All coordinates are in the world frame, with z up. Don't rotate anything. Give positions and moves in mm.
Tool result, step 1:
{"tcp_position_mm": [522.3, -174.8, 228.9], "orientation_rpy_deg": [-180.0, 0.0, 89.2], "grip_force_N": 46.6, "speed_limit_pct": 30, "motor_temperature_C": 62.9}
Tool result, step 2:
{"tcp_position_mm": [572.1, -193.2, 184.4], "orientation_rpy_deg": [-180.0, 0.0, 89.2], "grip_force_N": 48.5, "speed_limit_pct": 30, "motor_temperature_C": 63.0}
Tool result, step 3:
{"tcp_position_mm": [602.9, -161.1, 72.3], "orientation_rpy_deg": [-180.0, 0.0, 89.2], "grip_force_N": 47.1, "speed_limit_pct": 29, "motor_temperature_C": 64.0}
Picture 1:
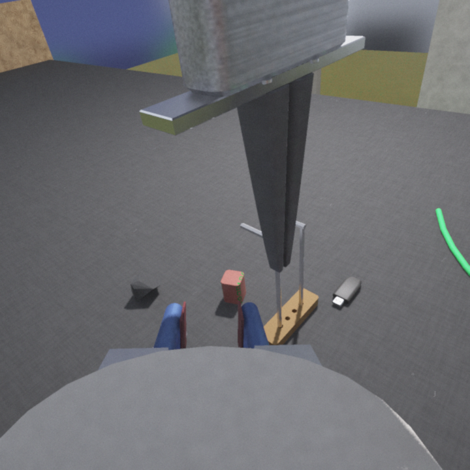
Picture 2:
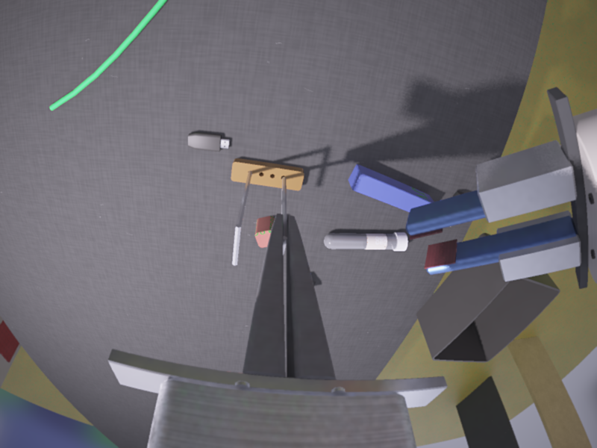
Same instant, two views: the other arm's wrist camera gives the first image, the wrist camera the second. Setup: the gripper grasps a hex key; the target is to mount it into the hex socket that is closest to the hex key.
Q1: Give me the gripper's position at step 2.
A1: [572.1, -193.2, 184.4]

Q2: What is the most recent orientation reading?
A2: [-180.0, 0.0, 89.2]
